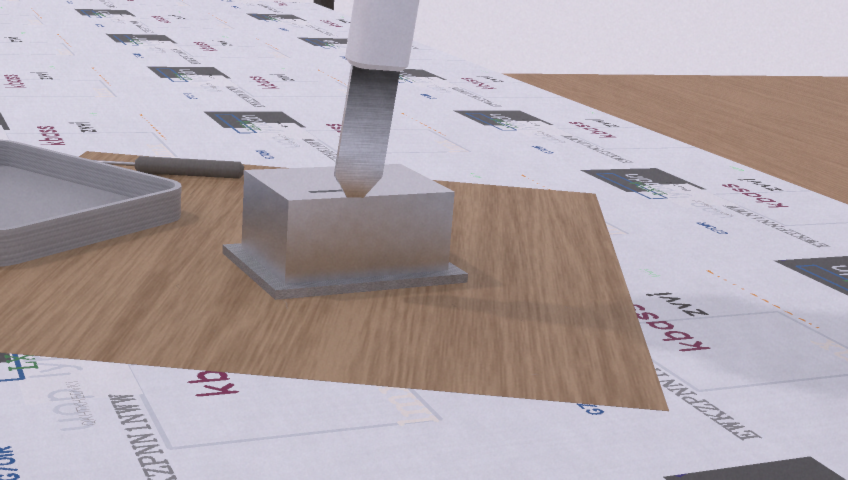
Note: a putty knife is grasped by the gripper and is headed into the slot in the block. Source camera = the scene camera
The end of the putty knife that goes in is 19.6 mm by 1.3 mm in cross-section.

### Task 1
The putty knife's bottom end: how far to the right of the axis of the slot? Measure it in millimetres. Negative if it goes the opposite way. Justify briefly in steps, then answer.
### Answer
Lower end at (354, 197), slot at (335, 190)
Gap along the axis ≈ 0.4 mm
Pushed straight in, it lands at (354, 198)
Its miss has a component of 19.3 px to the right
Scale that way ≈ 2.76 px/mm
Offset = 19.3 / 2.76 = 7.0 mm
Final answer: +7.0

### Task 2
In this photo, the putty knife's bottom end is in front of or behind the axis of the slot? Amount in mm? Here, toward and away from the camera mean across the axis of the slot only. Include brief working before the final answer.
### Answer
Lower end at (354, 197), slot at (335, 190)
Gap along the axis ≈ 0.4 mm
Pushed straight in, it lands at (354, 198)
Its miss has a component of 6.6 px toward the viewer
Scale that way ≈ 0.68 px/mm
Offset = 6.6 / 0.68 = 9.7 mm
Final answer: 9.7 mm in front

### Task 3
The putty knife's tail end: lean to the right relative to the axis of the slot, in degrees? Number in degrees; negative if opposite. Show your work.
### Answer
Lower end at (354, 197)
50 mm back along its center line: (377, 60)
If it were straight, that would be at (363, 58)
The difference has a component of 13.7 px to the right
At about 2.87 px/mm, that's 13.7 / 2.87 = 4.8 mm
Its tail end leans asin(4.8 / 50) = 6° that way, so its lower end points to the left
Final answer: +6

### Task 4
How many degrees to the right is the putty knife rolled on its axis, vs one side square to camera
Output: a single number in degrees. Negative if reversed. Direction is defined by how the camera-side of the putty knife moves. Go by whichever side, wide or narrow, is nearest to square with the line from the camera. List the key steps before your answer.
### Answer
Across its lower end, its midline runs from (346, 197) to (363, 197)
Square to the camera, that would run from (345, 195) to (364, 198)
So it's rolled about 32° to the right
Final answer: +32

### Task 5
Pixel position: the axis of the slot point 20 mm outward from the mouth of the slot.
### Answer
(338, 137)
